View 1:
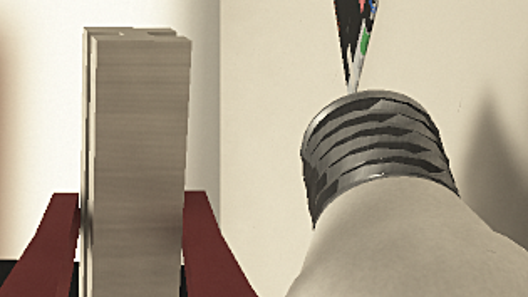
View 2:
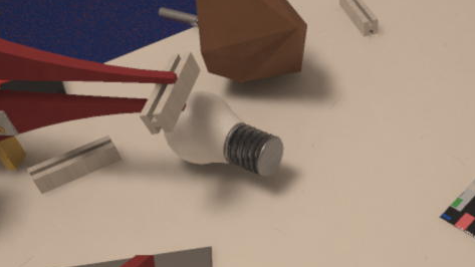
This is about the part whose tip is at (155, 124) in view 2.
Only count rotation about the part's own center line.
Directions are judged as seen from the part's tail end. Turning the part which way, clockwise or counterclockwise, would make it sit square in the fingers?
counterclockwise

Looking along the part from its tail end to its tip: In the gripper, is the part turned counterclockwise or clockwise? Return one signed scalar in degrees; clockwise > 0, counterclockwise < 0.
11

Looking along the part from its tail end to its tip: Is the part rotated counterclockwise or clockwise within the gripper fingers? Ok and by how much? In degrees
clockwise, 11°

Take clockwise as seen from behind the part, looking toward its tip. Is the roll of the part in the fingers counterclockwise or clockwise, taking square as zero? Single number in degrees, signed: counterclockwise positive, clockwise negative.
-11
